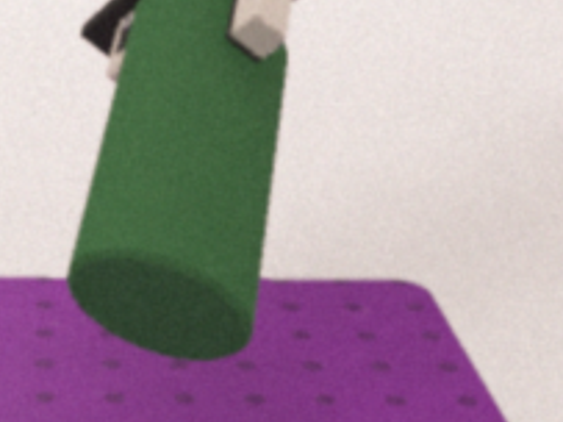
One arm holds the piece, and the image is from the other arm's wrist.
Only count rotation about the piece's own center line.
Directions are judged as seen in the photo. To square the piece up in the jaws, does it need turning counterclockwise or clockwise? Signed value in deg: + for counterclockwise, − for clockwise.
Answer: -11
